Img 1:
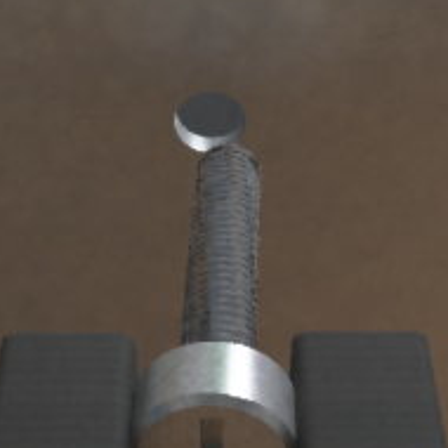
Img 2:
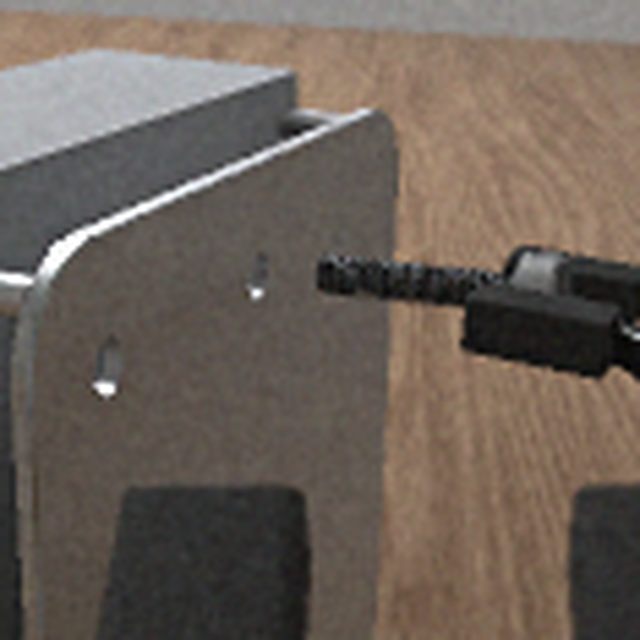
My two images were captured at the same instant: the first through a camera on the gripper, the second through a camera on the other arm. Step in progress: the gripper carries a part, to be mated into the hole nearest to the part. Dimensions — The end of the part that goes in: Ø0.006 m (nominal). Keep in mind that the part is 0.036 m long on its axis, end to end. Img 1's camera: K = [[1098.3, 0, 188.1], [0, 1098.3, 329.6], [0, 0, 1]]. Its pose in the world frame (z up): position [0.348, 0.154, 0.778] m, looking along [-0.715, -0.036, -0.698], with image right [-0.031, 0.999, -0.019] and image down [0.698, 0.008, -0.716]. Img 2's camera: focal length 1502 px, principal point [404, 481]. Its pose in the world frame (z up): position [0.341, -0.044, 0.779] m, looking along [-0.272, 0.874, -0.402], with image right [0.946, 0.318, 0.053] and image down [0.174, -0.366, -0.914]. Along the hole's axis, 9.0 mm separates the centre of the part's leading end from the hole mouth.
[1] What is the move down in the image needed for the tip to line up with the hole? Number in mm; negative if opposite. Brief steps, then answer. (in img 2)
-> Tip at [322, 274], hole at [259, 275]
Gap along the axis ≈ 9.0 mm
Pushed straight in, it lands at [264, 265]
Its miss has a component of 10.0 px up in the image
Scale that way ≈ 6.87 px/mm
Offset = 10.0 / 6.87 = 1.5 mm
Final answer: 1.5
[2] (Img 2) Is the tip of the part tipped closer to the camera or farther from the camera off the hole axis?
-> Farther
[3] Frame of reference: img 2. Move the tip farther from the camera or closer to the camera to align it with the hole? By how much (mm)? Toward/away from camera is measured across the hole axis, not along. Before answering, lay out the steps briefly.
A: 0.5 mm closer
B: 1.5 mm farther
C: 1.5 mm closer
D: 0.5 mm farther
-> Img 2: tip at [322, 274], hole at [259, 275]
Img 1: tip at [228, 169], hole at [210, 122]
Let g be the gap along the axis, d the offset away from img 2's camera, and s the offset downward in img 2
s ≈ -1.5 mm
In img 2 it looks 8.9 mm out along the axis: 0.92 g + 0.38 d = 8.9
In img 1 it looks 1.8 mm across the axis (right is positive): 0.96 d - 0.26 s = 1.8
Solving: g = 9.1 mm, d = 1.5 mm
Final answer: C
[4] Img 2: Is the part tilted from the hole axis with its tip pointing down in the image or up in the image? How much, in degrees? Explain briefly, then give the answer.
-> Tip at [322, 274]
20 mm back along its center line: [452, 287]
If it were straight, that would be at [453, 293]
The difference has a component of 6.4 px up in the image
At about 7.13 px/mm, that's 6.4 / 7.13 = 0.9 mm
Its back end leans asin(0.9 / 20) = 3° that way, so its tip points down in the image
Final answer: Down, 3 degrees
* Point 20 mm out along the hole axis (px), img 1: [205, 253]
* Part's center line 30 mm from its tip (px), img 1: [215, 397]
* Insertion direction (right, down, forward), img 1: [0.03, -0.70, 0.72]
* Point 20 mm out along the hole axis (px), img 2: [388, 294]
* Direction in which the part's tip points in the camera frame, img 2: [-0.94, -0.13, 0.32]
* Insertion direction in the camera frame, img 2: [-0.95, -0.18, 0.27]
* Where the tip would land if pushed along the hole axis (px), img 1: [229, 114]
